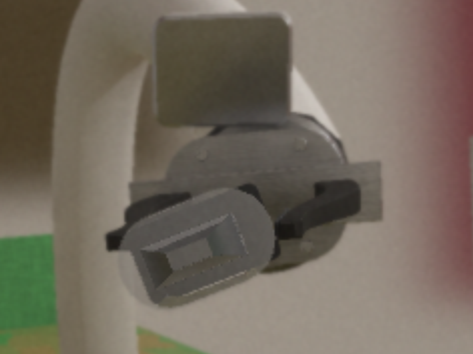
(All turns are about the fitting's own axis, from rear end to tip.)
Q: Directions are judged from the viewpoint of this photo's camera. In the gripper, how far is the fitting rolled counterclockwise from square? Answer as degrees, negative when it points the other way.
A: +18
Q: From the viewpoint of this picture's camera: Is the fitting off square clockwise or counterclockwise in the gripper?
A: counterclockwise
